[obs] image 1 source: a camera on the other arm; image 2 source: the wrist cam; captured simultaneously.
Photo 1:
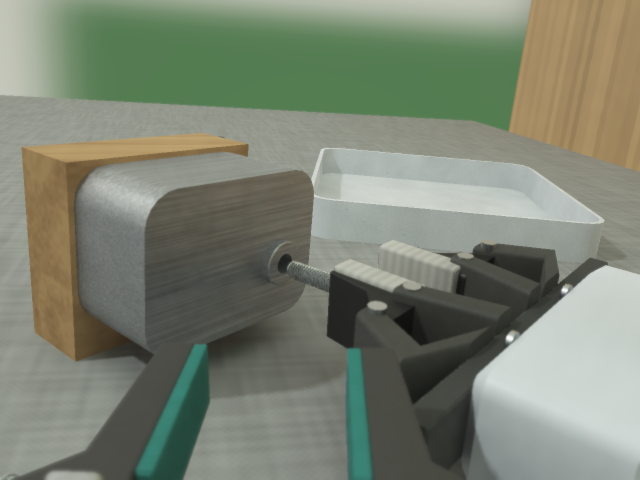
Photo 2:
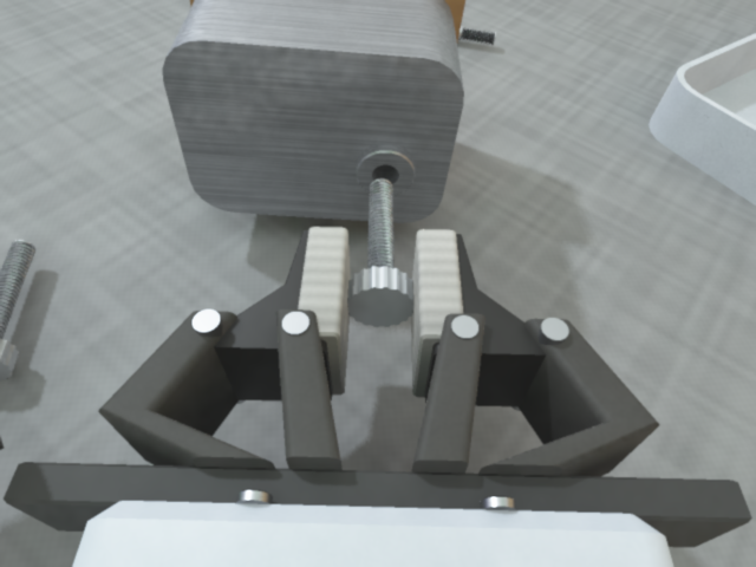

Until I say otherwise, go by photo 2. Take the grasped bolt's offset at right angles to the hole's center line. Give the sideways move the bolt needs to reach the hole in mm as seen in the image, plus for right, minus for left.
+1.1 mm
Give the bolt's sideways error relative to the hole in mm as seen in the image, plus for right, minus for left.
-1.1 mm
